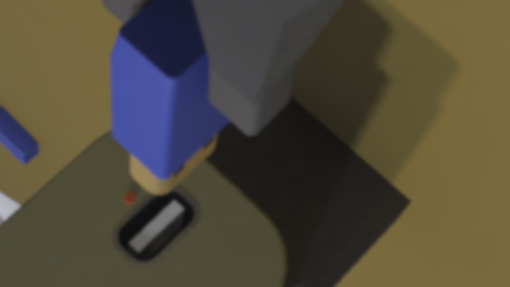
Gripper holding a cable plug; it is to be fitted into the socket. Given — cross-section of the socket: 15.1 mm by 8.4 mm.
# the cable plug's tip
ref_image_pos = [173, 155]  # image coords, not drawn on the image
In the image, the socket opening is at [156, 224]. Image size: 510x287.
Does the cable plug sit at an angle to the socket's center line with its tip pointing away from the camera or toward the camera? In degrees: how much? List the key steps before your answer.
If it were straight, the cable plug would be seen about 22° from end-on
It's seen about 24° from end-on
Its back end leans 24 - 22 = 2° away from the camera, so its tip points toward the camera
Final answer: Toward, 2 deg

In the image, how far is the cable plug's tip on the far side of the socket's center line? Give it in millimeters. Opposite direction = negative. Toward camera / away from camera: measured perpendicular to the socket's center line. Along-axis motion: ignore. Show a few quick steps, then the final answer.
Tip at [173, 155], socket at [156, 224]
Gap along the axis ≈ 29.4 mm
Pushed straight in, it lands at [166, 215]
Its miss has a component of 9.9 px away from the camera
Scale that way ≈ 5.23 px/mm
Offset = 9.9 / 5.23 = 1.9 mm
Final answer: 1.9

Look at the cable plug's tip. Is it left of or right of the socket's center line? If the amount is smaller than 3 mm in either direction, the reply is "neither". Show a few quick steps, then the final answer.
Tip at [173, 155], socket at [156, 224]
Gap along the axis ≈ 29.4 mm
Pushed straight in, it lands at [166, 215]
Its miss has a component of 8.5 px right
Scale that way ≈ 5.48 px/mm
Offset = 8.5 / 5.48 = 1.6 mm
Final answer: neither

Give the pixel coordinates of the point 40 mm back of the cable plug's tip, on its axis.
[187, 21]

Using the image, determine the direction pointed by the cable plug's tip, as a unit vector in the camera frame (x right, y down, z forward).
[-0.07, 0.45, 0.89]
